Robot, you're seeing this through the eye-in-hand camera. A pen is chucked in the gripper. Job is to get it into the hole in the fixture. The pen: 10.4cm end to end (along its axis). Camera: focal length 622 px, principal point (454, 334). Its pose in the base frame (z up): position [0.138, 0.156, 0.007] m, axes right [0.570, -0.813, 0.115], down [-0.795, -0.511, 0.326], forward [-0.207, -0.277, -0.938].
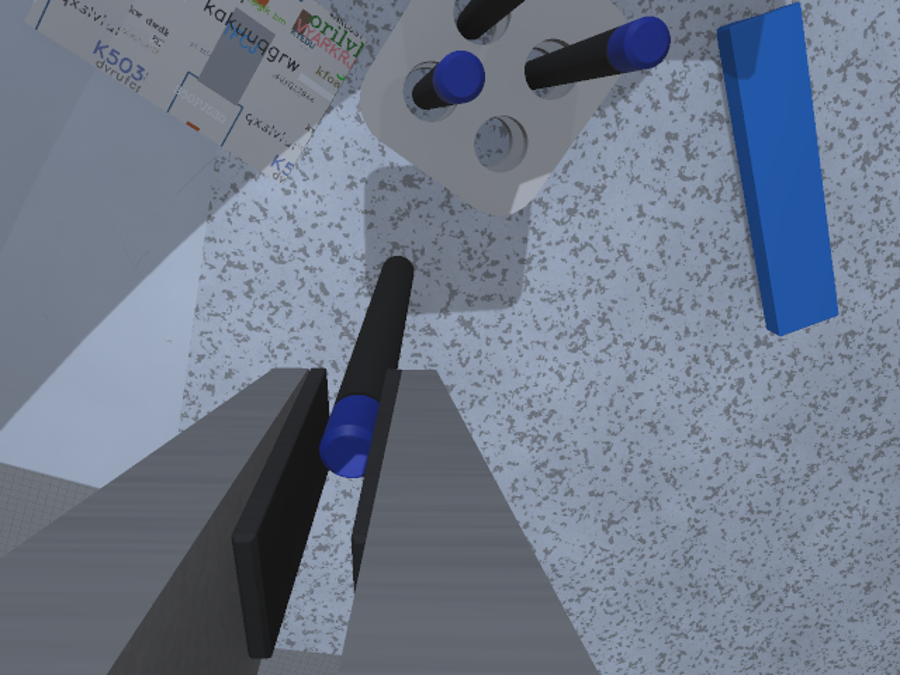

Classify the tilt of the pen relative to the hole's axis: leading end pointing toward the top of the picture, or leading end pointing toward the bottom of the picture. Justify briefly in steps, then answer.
Leading end at (402, 253)
50 mm back along its center line: (387, 314)
If it were straight, that would be at (411, 301)
The difference has a component of 12.7 px toward the bottom of the picture
At about 4.46 px/mm, that's 12.7 / 4.46 = 2.8 mm
Its back end leans asin(2.8 / 50) = 3° that way, so its leading end points toward the top of the picture
=> Up

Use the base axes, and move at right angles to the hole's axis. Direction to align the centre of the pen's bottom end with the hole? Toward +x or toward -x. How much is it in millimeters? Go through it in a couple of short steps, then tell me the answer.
Move to the right ≈ 28.5 mm, along [0.57, -0.82, 0.00]
Move toward the bottom of the picture ≈ -30.1 mm, along [-0.82, -0.57, 0.00]
x: 28.5 × 0.57 + -30.1 × -0.82 = 40.9 mm
=> +x, 40.9 mm

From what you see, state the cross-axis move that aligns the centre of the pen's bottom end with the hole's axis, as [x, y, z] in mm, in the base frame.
[41.0, -6.1, 0.0]

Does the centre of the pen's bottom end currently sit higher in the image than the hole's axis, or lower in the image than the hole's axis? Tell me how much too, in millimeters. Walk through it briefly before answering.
Leading end at (402, 253), hole at (501, 144)
Gap along the axis ≈ 1.8 mm
Pushed straight in, it lands at (402, 252)
Its miss has a component of 106.5 px toward the bottom of the picture
Scale that way ≈ 3.54 px/mm
Offset = 106.5 / 3.54 = 30.1 mm
=> Lower, 30.1 mm

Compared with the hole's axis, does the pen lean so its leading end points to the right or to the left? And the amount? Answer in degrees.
Right, 6 degrees

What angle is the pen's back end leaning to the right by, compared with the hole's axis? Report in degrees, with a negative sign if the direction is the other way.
-6

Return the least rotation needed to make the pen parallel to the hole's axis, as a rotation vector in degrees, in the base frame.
[3, 6, 0]

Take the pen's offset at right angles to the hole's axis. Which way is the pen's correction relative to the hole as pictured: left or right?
Right

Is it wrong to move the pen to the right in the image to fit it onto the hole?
No

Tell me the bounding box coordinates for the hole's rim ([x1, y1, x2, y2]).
[474, 115, 528, 172]

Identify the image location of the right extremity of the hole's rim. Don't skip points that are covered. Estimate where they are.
(528, 144)

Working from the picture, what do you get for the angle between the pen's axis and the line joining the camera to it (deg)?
16 degrees

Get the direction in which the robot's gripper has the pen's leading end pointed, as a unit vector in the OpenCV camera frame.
[-0.01, -0.38, 0.92]

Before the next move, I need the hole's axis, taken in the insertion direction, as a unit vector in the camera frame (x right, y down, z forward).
[-0.11, -0.33, 0.94]

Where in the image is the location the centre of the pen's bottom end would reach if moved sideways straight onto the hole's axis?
(502, 144)
